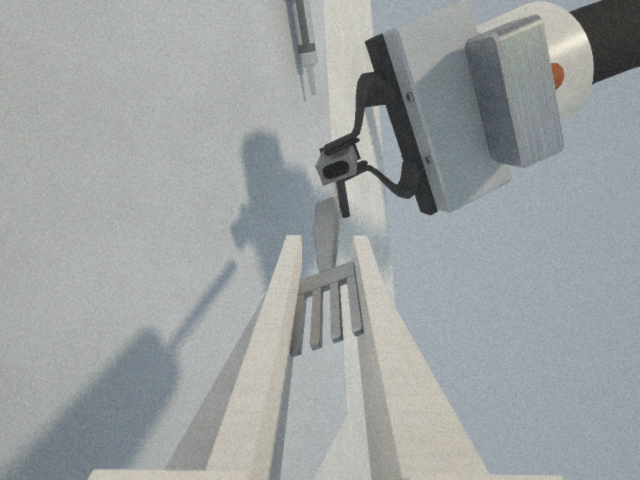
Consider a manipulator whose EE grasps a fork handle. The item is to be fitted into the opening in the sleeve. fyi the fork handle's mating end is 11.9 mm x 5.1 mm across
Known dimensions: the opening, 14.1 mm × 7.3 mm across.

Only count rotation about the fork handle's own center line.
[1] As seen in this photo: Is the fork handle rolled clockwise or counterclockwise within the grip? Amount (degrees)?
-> Counterclockwise, 22.1°

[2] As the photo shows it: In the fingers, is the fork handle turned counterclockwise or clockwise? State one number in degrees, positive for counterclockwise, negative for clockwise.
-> 22.1

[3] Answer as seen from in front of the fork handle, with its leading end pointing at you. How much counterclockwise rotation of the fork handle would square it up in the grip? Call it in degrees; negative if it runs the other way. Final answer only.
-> 22.1
